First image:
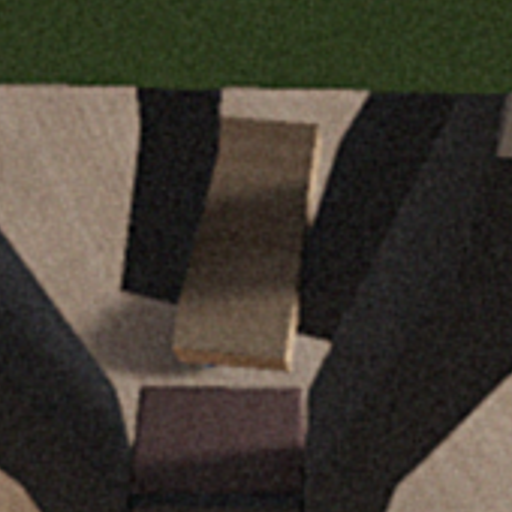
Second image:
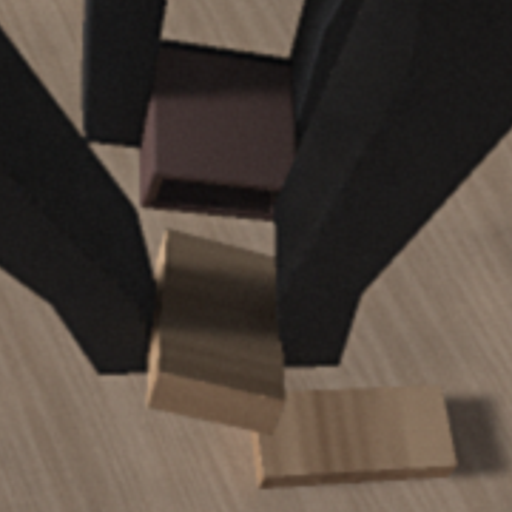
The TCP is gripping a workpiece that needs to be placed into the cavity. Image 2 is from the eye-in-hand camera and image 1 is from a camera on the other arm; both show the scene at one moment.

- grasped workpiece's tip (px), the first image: (231, 360)
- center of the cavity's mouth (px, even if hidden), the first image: (222, 418)
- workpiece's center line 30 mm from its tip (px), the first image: (258, 176)
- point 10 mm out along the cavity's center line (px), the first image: (224, 376)
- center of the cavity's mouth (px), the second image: (218, 199)
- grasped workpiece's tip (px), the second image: (215, 258)
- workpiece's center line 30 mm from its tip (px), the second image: (216, 369)
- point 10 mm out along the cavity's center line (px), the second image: (220, 256)
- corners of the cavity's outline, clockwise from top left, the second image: (163, 180), (283, 193), (270, 216), (154, 204)
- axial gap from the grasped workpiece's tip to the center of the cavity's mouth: 11.4 mm
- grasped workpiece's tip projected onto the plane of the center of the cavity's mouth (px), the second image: (214, 193)
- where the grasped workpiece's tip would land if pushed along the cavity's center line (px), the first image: (230, 408)
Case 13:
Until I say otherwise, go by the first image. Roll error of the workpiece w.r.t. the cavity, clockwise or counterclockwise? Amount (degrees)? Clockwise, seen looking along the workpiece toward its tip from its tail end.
clockwise, 4°
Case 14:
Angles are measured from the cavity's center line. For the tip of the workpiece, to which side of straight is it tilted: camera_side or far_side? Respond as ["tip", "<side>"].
["tip", "far_side"]
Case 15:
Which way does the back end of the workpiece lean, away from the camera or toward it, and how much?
Toward the camera, 34 degrees.
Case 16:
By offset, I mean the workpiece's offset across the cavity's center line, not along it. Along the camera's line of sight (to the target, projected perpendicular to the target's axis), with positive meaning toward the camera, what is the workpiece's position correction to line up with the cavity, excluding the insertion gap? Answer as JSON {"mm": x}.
{"mm": -2.0}
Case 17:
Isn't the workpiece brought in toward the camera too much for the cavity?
Yes
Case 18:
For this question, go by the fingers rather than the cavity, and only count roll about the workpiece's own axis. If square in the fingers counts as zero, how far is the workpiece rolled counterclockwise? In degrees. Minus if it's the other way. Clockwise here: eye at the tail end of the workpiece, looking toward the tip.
-19
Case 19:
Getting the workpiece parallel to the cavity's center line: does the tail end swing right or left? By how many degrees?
left, 6°
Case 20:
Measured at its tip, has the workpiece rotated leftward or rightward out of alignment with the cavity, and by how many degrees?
Leftward, 6°
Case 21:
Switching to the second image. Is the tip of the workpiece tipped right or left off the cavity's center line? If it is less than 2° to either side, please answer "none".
none
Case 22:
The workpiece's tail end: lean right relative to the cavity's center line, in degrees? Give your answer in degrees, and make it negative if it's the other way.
-1
